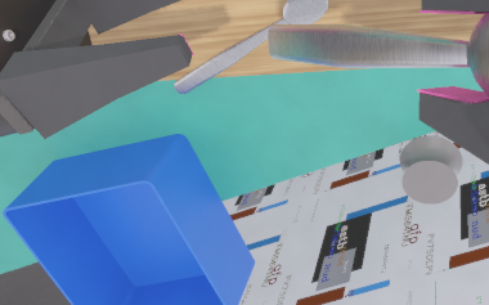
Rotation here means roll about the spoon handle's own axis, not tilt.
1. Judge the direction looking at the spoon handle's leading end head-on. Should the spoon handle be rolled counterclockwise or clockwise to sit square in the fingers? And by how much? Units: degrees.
Counterclockwise, 4 deg
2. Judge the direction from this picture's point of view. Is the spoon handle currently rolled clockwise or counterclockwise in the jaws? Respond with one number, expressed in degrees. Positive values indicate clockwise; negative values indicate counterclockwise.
-4
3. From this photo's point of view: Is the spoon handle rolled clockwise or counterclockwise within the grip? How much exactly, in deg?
Counterclockwise, 4 deg
